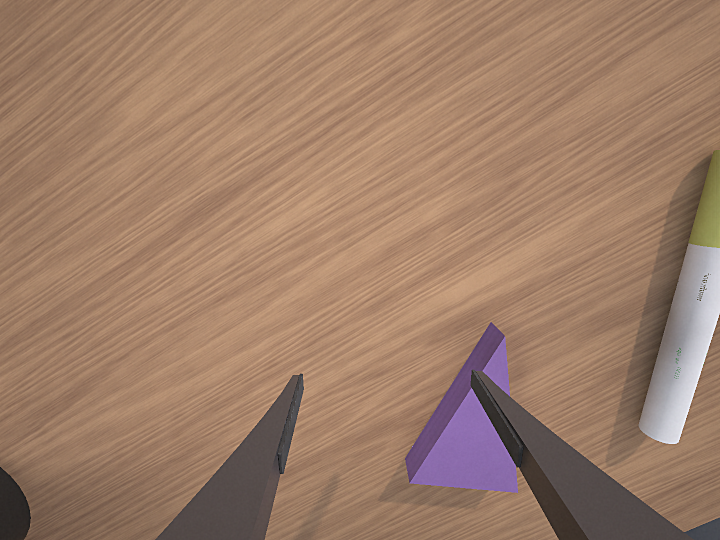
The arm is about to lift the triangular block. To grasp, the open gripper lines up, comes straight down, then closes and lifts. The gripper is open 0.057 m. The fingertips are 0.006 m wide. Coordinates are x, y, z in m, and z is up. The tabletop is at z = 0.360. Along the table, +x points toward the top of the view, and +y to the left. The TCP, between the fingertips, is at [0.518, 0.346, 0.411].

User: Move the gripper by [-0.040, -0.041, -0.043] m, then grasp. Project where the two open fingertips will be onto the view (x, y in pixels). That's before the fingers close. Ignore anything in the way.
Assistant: [402, 398] and [515, 395]

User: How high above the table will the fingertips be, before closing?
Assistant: 0.008 m

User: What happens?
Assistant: It's held firmly, and lifts cleanly.

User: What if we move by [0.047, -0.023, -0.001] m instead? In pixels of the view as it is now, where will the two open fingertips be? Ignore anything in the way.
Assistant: [372, 244] and [557, 240]

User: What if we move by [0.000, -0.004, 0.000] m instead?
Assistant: [316, 381] and [483, 377]

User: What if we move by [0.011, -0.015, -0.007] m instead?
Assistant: [347, 340] and [507, 337]

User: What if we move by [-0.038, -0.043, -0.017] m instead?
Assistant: [414, 434] and [548, 431]
